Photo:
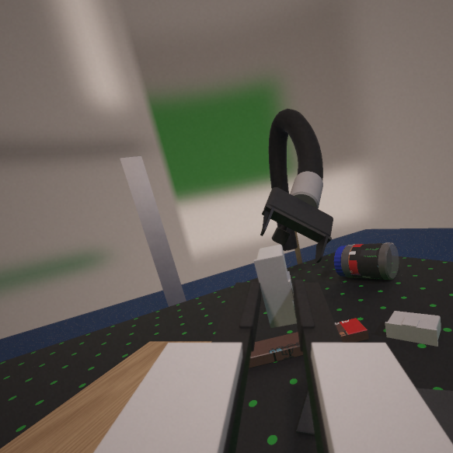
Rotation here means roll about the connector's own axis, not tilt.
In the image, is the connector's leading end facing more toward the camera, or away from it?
away

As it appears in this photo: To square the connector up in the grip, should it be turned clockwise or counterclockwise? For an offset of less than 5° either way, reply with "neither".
clockwise
